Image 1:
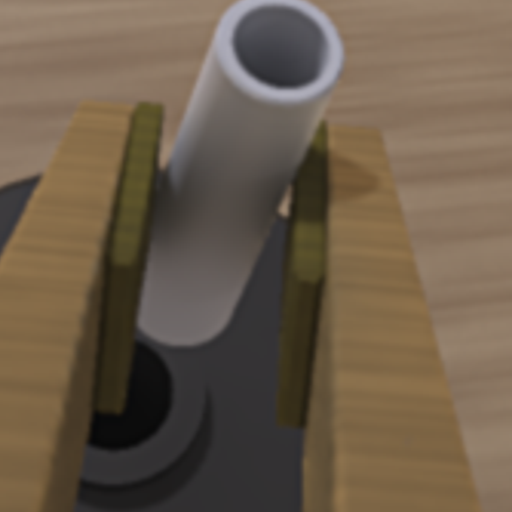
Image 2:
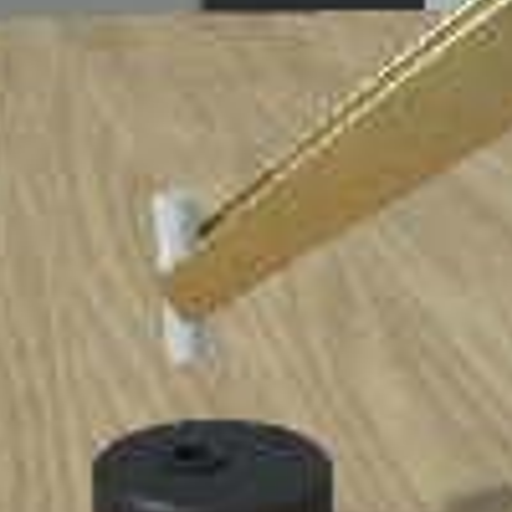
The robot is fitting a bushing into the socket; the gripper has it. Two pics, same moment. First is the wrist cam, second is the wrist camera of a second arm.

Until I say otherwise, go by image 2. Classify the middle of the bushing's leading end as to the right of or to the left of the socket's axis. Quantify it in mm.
0.4 mm left

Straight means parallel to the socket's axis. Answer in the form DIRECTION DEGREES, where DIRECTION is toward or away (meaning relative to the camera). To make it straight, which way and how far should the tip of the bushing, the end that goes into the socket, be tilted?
away 8

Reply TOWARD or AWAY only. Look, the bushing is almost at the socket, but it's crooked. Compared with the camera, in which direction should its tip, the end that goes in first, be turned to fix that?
AWAY

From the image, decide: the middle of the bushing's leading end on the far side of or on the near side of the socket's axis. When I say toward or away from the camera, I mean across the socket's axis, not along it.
Far side

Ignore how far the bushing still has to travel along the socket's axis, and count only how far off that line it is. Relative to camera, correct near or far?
Near

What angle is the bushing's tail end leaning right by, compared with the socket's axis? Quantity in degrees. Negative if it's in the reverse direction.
-5
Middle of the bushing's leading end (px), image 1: (179, 293)
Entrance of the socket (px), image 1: (115, 392)
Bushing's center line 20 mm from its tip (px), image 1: (239, 146)
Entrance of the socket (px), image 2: (193, 453)
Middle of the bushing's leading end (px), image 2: (189, 357)
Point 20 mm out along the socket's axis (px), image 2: (191, 355)
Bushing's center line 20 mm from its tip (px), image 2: (179, 255)
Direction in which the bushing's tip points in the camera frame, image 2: [0.06, 0.96, 0.28]
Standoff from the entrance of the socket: 18.3 mm
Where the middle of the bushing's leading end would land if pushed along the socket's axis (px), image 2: (191, 446)
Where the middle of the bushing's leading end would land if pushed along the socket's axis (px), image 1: (164, 387)
